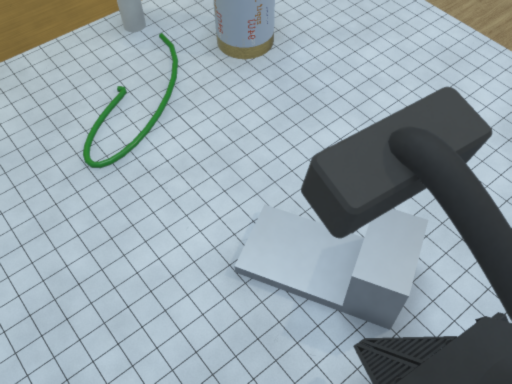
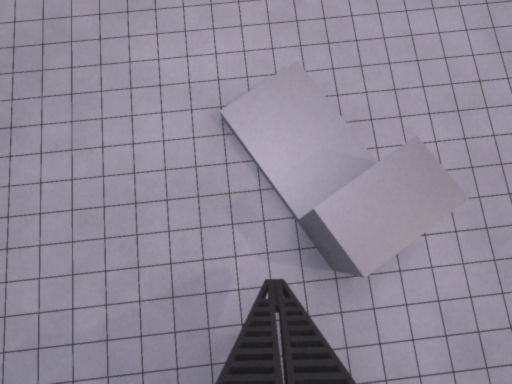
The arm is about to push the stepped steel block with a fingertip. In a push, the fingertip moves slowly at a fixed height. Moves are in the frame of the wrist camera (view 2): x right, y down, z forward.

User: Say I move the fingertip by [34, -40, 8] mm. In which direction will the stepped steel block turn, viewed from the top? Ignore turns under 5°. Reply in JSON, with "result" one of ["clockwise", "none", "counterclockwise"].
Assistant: {"result": "none"}

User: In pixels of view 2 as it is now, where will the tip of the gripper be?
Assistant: [339, 200]

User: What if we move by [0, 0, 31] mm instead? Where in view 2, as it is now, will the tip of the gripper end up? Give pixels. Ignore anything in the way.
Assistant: [270, 268]

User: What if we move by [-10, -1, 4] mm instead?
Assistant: [254, 278]
